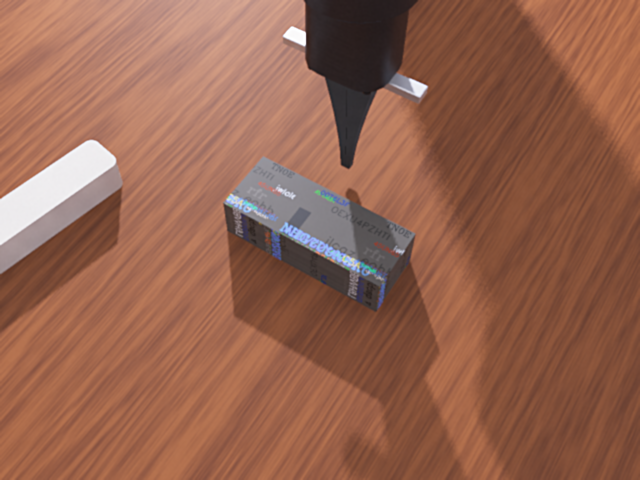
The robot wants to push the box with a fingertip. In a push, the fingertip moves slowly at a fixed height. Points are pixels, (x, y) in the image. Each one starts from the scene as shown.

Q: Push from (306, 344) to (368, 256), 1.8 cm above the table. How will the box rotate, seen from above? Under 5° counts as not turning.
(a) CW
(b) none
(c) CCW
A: c

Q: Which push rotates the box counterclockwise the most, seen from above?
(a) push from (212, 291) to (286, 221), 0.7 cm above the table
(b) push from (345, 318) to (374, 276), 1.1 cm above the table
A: (b)

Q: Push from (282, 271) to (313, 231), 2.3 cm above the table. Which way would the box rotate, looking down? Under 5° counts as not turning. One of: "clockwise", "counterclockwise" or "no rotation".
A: no rotation

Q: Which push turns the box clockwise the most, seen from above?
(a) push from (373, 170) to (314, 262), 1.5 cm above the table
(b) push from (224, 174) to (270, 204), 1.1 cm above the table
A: (a)

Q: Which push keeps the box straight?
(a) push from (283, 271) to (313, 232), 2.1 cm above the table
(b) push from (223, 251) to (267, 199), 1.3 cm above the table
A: (a)

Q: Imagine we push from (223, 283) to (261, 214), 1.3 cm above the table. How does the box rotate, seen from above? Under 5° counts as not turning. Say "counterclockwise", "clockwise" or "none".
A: clockwise

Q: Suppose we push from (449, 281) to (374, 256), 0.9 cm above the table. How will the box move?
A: It slides along with almost no turn.

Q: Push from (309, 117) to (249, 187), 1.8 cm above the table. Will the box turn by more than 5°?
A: Yes

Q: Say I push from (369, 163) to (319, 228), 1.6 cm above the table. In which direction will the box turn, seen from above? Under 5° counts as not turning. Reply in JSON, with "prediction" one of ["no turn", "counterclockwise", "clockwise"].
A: {"prediction": "no turn"}

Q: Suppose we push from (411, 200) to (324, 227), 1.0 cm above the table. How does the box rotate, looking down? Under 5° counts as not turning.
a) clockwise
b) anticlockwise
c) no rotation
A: c
